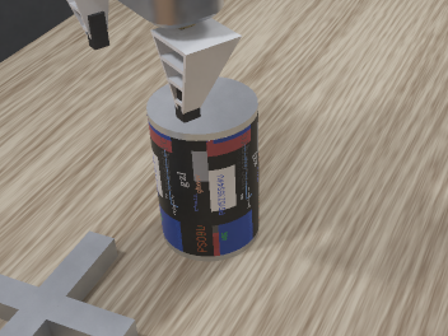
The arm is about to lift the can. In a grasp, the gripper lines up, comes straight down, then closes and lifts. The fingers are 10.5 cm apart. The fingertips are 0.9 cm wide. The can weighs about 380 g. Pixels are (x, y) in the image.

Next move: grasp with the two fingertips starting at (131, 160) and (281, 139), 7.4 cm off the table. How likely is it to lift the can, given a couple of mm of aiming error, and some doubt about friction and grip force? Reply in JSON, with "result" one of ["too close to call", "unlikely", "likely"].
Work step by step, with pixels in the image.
Way in: clear.
The fingers overlap it by 3.6 cm from their tips.
Width at the pads: 7.3 cm
Once gripped, the pads press on it head-on.
Weight: about 380 g
Center of mass: (206, 170), 0.3 cm horizontally from the middle of where it's gripped
The pads can hold that.
Answer: {"result": "likely"}
